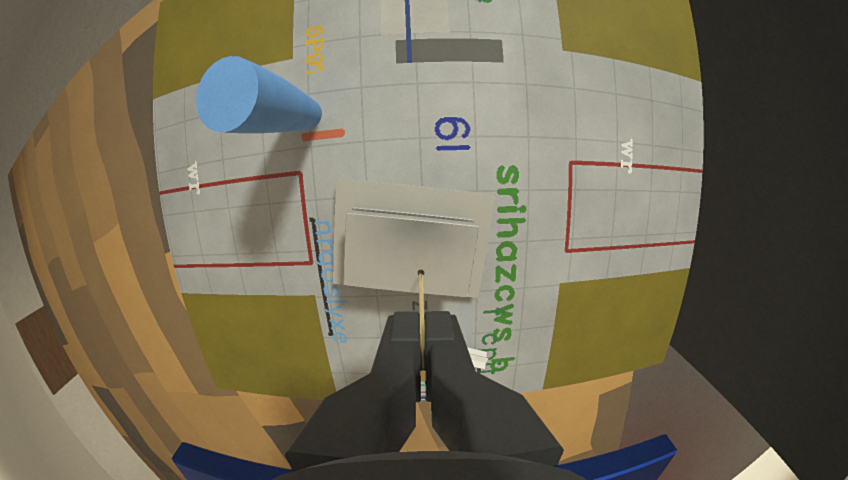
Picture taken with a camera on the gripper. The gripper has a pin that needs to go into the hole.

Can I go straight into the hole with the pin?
Yes. It's lined up and straight, so guide it straight in.
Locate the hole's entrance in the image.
(420, 272)
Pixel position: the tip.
(420, 273)
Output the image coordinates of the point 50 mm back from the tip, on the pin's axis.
(422, 323)
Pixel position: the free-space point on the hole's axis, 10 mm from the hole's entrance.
(421, 280)
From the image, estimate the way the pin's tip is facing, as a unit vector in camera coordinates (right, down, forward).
[-0.02, -0.27, 0.96]
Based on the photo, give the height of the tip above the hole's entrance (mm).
1.3 mm
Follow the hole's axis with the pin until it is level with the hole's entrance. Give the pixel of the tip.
(420, 272)
